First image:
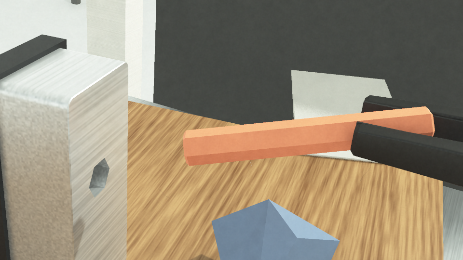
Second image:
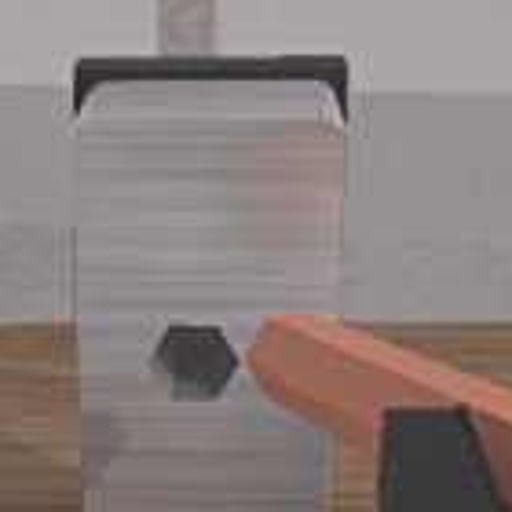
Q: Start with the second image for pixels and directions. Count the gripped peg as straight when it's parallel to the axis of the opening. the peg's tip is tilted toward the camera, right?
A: no
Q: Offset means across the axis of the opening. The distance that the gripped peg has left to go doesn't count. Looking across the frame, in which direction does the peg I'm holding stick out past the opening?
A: To the right.
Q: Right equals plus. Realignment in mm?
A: -13.3 mm
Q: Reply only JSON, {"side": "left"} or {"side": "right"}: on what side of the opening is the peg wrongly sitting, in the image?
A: {"side": "right"}
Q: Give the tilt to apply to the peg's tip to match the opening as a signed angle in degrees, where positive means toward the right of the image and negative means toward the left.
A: +19°
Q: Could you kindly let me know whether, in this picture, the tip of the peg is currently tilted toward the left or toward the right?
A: The tip is tilted toward the left.
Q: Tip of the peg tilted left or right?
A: Left
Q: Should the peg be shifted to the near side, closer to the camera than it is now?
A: No
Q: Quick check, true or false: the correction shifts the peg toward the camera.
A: False
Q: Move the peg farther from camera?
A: Yes
